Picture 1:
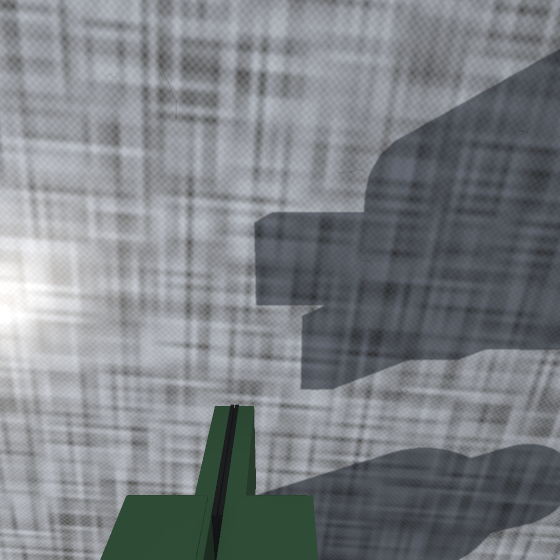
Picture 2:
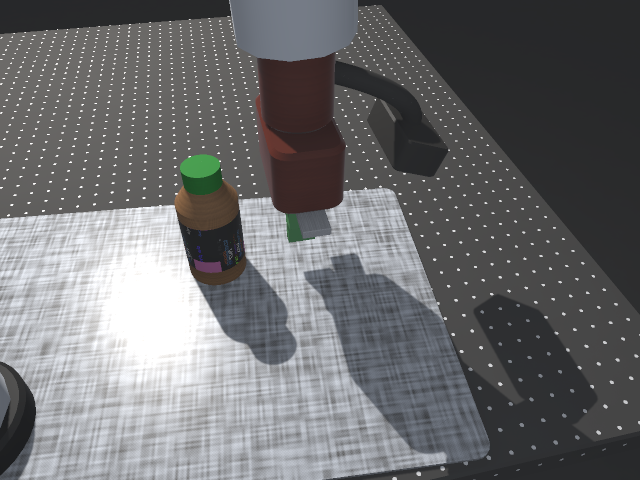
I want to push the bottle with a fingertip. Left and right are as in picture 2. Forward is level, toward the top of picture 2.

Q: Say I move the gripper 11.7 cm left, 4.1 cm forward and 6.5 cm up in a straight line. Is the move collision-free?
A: No
